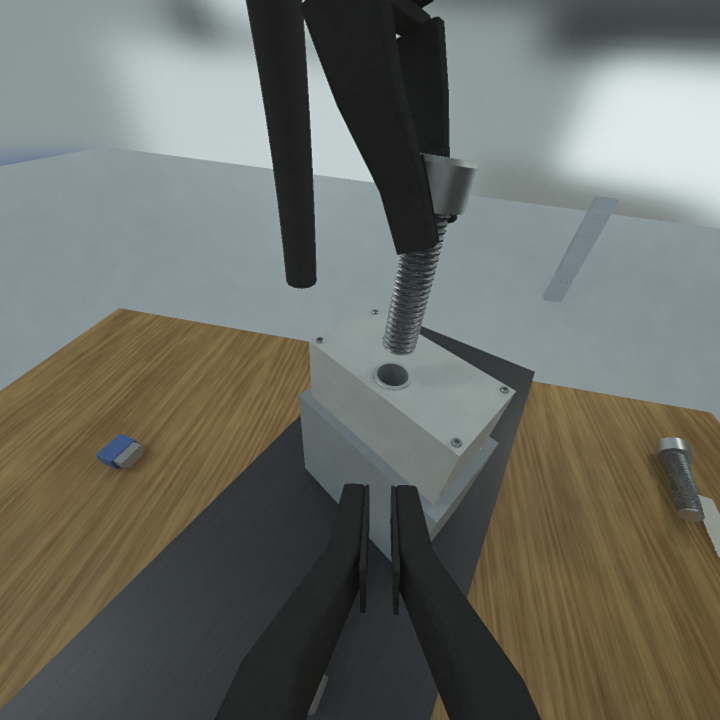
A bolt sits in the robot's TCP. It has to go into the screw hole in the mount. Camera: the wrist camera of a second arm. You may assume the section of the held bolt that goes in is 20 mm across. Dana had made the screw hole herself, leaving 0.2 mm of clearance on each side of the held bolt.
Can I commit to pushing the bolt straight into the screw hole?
No. Tilt the bolt's back end 7 degrees toward the camera, pivoting on its bottom. Then slide it straight in.
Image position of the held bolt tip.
(398, 346)
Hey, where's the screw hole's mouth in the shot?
(392, 374)
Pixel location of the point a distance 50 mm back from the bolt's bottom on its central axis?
(417, 263)
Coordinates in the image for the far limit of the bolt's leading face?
(399, 339)
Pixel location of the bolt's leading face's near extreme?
(396, 354)
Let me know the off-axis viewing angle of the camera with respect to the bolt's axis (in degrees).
59 degrees
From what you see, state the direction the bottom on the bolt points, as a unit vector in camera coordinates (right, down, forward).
[-0.13, 0.81, 0.57]
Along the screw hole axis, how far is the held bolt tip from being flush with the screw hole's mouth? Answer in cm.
2.3 cm
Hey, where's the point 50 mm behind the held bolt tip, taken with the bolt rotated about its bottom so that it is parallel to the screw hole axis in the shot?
(414, 267)
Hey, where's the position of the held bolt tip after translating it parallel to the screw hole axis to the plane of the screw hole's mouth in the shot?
(392, 374)
